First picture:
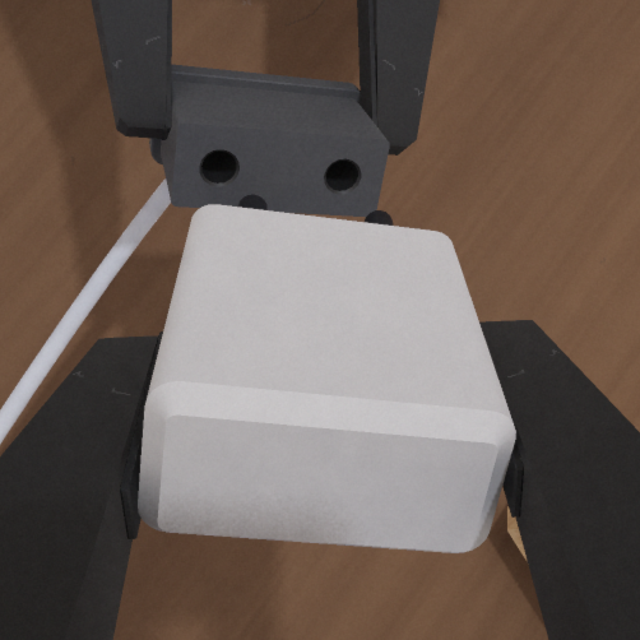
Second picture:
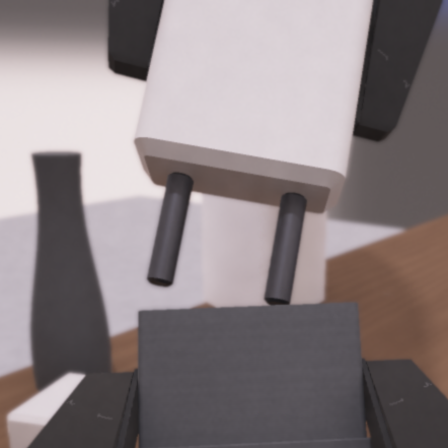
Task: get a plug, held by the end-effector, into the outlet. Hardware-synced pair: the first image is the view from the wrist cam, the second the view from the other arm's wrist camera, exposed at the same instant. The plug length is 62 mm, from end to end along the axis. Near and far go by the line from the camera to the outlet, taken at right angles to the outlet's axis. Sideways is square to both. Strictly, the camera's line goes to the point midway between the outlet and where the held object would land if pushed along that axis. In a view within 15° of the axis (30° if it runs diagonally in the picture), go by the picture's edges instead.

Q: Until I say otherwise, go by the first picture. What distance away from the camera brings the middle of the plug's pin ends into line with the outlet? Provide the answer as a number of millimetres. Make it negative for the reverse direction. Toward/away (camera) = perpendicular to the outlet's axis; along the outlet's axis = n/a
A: -6.5
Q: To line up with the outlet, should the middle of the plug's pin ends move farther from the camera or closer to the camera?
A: closer
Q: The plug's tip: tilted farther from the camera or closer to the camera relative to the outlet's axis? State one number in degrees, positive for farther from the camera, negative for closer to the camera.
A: 7
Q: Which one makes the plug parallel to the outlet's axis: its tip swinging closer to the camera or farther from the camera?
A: closer
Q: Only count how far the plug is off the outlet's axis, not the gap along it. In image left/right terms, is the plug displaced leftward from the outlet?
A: No
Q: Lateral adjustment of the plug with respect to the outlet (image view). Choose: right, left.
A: Left
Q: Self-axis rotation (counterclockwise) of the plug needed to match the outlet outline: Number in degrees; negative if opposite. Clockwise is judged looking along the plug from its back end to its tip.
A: -1
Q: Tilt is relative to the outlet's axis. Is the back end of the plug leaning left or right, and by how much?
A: Left, 10°
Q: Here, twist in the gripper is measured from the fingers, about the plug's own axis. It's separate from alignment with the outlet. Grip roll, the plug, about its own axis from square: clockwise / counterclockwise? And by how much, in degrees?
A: clockwise, 10 deg
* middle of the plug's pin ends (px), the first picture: [316, 214]
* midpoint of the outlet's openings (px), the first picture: [282, 172]
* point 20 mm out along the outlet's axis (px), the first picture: [310, 231]
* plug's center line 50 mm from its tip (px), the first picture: [323, 408]
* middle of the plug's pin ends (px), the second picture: [218, 294]
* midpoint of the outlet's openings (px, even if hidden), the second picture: [249, 315]
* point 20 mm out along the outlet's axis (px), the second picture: [245, 192]
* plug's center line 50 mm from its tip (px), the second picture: [269, 19]
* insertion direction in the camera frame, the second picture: [0.05, 0.98, -0.22]
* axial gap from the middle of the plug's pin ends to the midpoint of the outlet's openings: 4.6 mm
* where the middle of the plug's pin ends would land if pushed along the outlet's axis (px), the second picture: [218, 322]
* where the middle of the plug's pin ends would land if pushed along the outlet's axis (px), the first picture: [309, 202]
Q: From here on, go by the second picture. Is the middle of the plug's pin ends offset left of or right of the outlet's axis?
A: left
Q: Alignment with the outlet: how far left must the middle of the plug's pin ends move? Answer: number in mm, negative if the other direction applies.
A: -4.8
